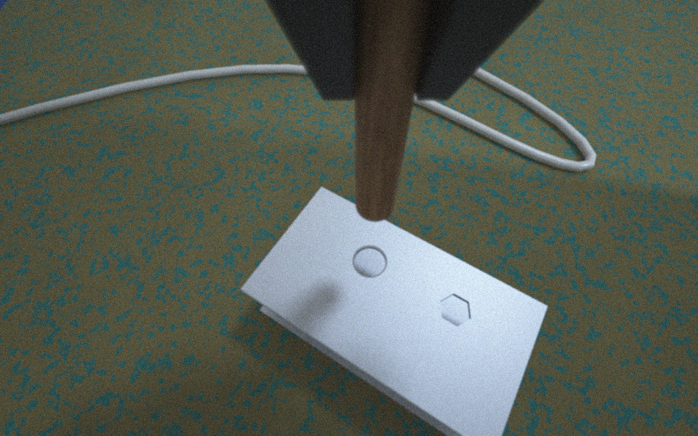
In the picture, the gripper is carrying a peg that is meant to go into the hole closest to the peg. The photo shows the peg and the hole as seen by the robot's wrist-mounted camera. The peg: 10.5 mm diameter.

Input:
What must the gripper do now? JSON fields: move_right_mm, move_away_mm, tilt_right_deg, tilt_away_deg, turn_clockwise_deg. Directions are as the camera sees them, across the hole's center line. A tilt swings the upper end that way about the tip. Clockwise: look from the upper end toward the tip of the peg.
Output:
{"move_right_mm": 0.0, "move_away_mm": 0.0, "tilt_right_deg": 0, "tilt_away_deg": 0, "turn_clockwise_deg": 0}
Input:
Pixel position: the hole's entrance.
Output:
(369,260)
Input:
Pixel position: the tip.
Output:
(374,204)
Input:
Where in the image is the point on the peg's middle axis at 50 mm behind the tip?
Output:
(389,32)
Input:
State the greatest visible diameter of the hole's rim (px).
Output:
32 px
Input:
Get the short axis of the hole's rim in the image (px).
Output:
29 px
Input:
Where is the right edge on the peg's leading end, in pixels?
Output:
(394,206)
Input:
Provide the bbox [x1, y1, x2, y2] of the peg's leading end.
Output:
[355, 188, 393, 221]
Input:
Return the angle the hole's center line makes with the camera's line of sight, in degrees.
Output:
22 deg
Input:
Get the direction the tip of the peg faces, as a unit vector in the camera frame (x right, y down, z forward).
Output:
[0.00, 0.48, 0.88]
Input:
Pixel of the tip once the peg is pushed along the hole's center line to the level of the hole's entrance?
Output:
(369,261)
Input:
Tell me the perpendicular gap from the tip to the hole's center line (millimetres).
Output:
0 mm
